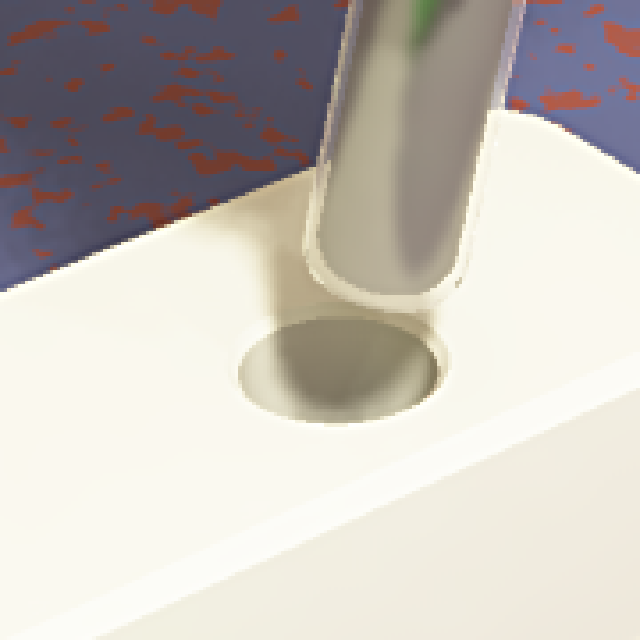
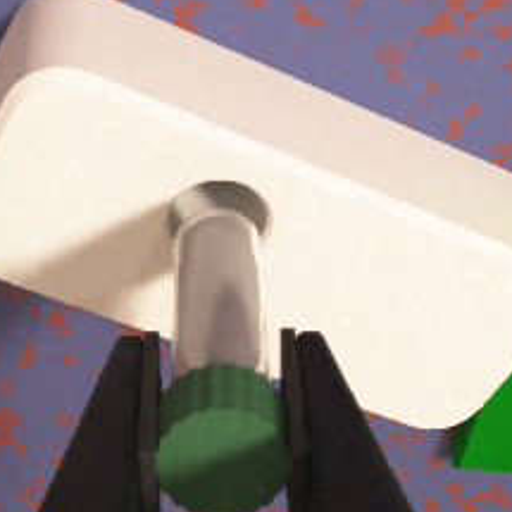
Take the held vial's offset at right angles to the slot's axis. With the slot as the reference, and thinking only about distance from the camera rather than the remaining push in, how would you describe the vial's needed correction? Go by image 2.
Further from the camera
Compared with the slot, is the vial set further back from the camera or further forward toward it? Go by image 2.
Further forward
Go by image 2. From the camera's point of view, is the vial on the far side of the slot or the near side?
The near side
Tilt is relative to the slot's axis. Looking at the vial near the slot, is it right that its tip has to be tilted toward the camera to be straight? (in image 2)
Yes
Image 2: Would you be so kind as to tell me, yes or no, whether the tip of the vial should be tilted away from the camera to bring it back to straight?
No
